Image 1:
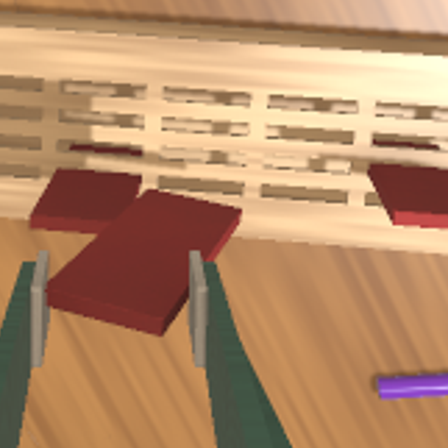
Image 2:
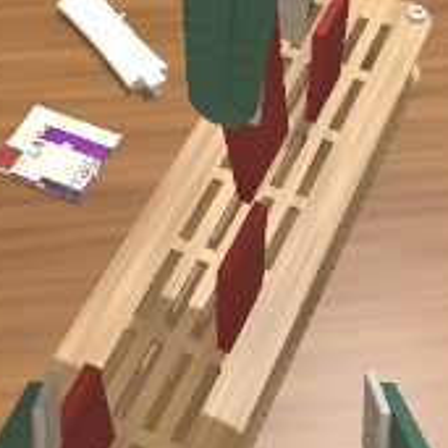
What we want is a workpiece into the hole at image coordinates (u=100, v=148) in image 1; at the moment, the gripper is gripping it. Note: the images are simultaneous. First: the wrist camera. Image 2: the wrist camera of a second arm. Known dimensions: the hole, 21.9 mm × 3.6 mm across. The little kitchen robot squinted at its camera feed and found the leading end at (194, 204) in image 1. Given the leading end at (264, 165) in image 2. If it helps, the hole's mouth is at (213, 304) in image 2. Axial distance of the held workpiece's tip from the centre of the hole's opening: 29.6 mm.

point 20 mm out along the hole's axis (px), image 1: (89, 171)
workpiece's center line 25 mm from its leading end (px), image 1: (161, 242)
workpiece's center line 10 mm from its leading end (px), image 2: (261, 147)
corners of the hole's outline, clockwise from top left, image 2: (224, 269), (236, 273), (201, 342), (188, 337)
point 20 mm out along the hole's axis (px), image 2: (212, 262)
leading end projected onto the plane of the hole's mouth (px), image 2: (260, 234)
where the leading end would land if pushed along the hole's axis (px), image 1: (197, 165)
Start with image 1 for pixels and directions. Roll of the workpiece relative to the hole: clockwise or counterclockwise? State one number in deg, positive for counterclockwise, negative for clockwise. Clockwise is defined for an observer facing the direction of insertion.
-3
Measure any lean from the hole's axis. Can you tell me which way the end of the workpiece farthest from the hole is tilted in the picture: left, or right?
Left
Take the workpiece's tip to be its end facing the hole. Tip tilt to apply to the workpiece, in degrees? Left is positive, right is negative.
+13°
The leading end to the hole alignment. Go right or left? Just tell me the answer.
left
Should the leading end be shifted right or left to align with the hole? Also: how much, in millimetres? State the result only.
25 mm left
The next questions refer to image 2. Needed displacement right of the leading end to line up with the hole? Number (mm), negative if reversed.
-12
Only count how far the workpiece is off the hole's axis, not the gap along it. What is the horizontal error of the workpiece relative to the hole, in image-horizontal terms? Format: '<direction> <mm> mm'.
right 12 mm
